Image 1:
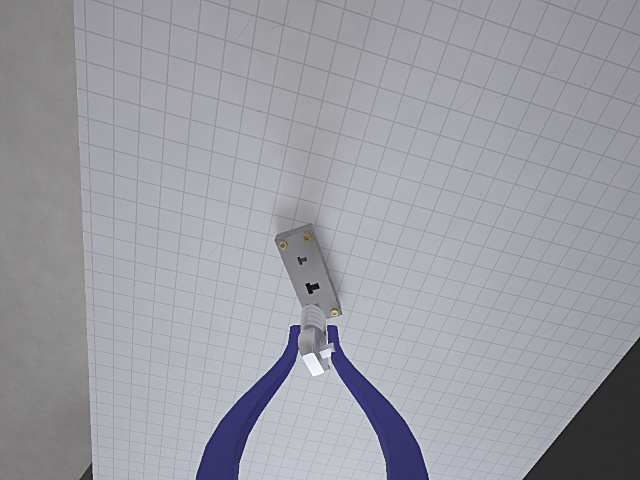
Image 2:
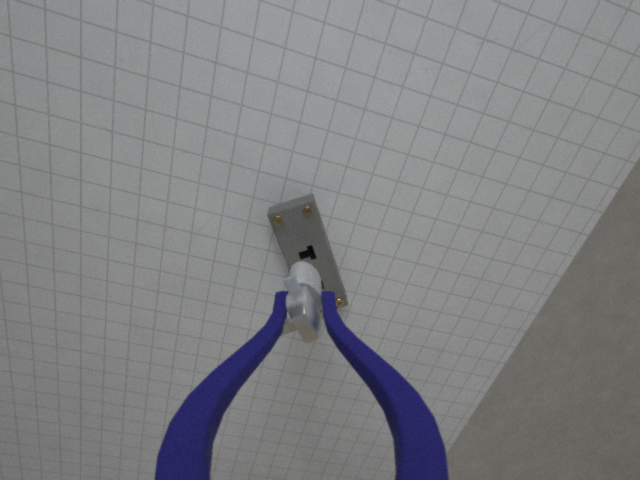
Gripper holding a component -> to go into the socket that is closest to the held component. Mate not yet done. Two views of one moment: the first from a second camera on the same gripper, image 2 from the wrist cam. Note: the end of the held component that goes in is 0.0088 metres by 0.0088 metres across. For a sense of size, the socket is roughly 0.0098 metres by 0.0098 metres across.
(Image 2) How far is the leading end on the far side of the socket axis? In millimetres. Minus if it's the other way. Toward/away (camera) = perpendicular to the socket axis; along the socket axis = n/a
-3

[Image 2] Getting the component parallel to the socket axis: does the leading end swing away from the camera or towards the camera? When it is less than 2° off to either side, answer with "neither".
neither
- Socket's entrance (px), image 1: (313, 287)
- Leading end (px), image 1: (313, 307)
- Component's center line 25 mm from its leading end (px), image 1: (313, 328)
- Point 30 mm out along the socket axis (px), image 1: (312, 308)
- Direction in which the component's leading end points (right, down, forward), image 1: [0.00, -0.34, 0.94]
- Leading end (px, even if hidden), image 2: (305, 267)
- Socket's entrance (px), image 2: (306, 253)
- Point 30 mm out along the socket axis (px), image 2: (307, 276)
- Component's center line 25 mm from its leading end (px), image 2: (305, 290)
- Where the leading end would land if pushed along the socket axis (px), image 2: (305, 249)
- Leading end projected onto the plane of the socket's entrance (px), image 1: (314, 290)

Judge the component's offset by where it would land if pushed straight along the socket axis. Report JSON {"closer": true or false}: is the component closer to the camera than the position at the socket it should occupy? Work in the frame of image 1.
{"closer": false}

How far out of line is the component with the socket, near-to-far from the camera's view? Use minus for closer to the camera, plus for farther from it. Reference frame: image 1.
+3 mm
